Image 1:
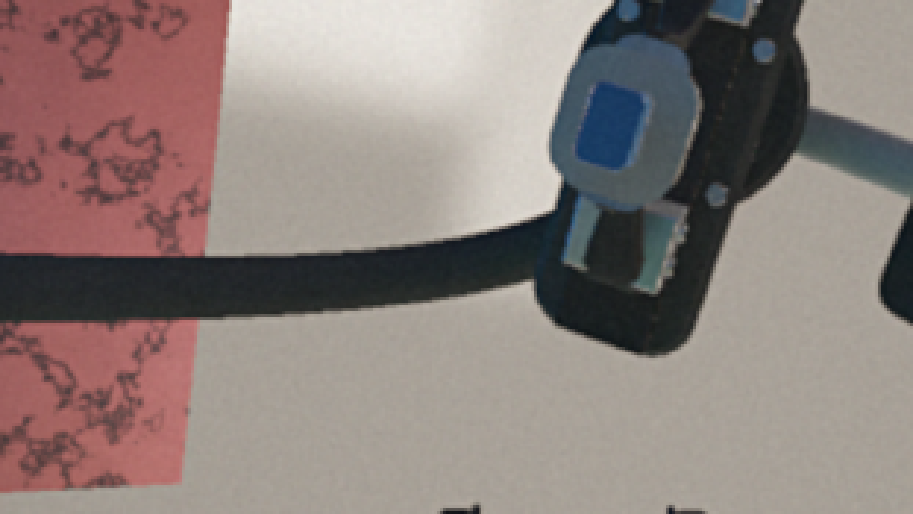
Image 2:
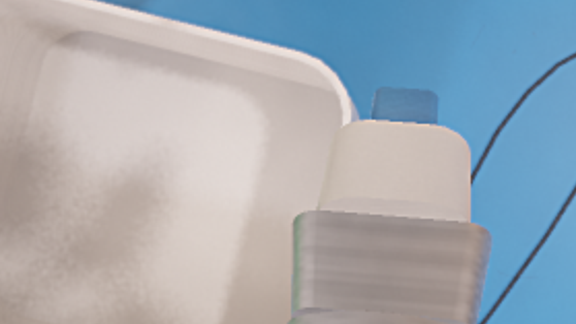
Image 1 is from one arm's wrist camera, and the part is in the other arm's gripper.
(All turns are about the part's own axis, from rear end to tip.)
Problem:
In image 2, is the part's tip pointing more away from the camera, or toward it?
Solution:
Away
